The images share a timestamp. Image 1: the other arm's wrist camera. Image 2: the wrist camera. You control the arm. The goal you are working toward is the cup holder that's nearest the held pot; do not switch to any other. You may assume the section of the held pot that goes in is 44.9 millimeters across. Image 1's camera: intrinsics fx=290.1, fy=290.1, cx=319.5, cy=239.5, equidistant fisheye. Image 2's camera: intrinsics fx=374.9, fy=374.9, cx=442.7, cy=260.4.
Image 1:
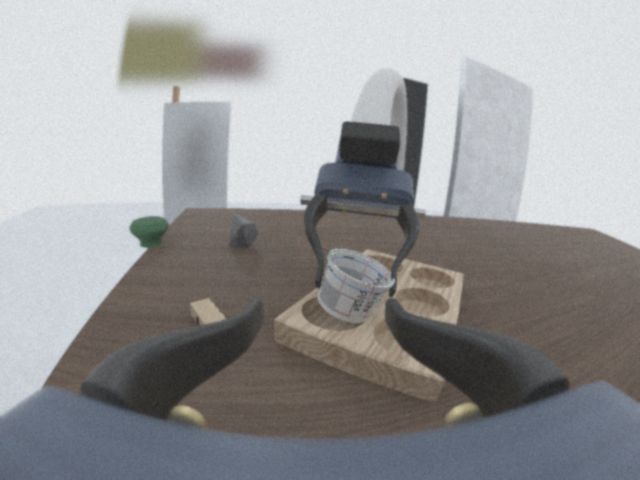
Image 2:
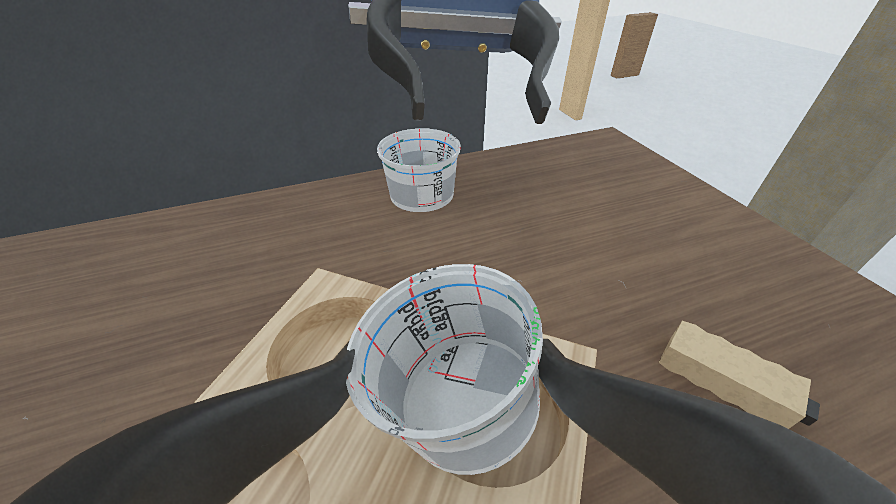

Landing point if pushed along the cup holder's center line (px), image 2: [469, 408]
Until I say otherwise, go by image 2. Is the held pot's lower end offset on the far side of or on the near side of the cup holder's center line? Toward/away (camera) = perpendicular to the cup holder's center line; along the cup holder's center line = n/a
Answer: Near side
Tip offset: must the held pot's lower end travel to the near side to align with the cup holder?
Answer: No
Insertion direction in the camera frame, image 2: [0.02, 0.74, 0.68]
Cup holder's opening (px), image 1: [334, 311]
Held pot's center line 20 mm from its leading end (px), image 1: [353, 284]
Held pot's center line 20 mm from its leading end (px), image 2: [454, 367]
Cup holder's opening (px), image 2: [490, 401]
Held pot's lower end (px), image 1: [344, 304]
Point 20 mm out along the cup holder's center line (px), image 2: [494, 370]
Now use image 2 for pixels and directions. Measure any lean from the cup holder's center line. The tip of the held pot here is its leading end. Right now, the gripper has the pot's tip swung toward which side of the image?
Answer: Right
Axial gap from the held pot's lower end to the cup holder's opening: 6.2 mm
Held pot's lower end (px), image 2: [469, 399]
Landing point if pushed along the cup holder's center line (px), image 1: [343, 311]
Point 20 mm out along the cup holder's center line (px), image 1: [336, 289]
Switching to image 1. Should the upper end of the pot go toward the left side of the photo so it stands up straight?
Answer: Yes
